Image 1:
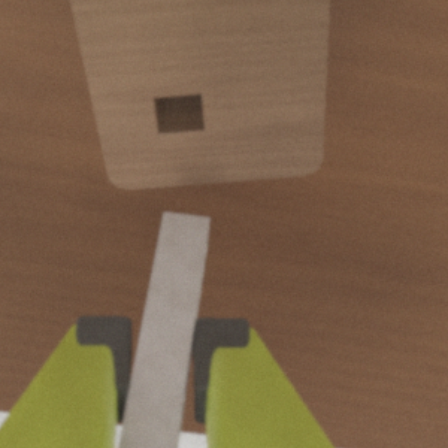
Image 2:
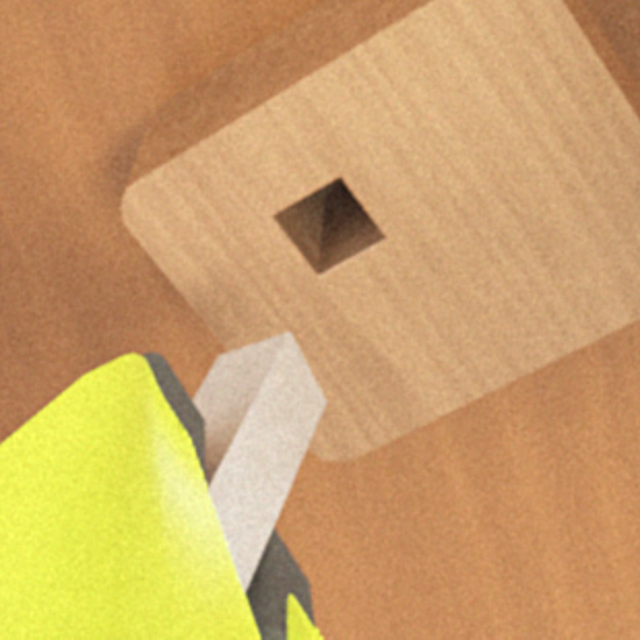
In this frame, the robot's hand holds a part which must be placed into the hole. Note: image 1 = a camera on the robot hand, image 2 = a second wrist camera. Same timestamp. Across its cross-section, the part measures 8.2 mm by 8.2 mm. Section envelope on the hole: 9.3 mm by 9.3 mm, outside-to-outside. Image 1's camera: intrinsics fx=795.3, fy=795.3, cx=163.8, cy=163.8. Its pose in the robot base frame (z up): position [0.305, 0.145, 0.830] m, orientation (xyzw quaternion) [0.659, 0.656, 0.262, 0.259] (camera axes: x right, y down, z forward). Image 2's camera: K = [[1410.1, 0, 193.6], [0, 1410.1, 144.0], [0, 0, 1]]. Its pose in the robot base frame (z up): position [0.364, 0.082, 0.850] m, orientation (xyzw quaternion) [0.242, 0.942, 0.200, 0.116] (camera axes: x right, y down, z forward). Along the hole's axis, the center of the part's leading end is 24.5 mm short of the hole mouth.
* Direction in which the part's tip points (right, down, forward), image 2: [0.30, -0.35, 0.89]
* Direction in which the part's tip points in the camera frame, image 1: [0.15, -0.76, 0.63]
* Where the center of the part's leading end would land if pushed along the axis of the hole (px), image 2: (289, 252)
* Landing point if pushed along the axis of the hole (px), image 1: (183, 136)
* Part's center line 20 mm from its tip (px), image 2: (215, 489)
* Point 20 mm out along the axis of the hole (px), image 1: (181, 186)
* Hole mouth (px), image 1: (179, 115)
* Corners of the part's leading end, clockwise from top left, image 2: (226, 355), (289, 334), (322, 397), (258, 416)
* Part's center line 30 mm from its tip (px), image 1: (160, 381)

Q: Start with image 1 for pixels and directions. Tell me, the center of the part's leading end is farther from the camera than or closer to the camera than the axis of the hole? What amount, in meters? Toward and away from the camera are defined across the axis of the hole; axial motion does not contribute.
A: Farther, 0.0056 m

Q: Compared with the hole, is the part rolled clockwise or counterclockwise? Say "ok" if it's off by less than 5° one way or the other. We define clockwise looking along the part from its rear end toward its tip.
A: Clockwise

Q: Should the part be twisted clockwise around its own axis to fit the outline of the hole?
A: No

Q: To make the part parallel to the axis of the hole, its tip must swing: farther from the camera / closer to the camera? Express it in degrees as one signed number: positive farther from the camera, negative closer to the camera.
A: 7

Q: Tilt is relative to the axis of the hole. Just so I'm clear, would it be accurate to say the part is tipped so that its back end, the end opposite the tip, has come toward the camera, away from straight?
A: No
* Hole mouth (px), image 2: (328, 228)
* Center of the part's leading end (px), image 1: (186, 226)
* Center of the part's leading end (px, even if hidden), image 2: (273, 376)

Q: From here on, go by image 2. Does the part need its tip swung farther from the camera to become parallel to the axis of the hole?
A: No

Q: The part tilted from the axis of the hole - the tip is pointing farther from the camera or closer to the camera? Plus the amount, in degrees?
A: Farther, 4°
